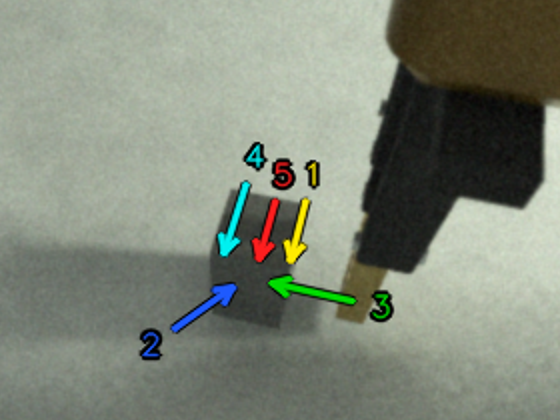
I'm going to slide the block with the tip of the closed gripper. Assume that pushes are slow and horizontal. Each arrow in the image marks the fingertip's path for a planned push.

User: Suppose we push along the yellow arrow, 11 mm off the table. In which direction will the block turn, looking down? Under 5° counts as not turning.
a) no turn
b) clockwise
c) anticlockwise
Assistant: b
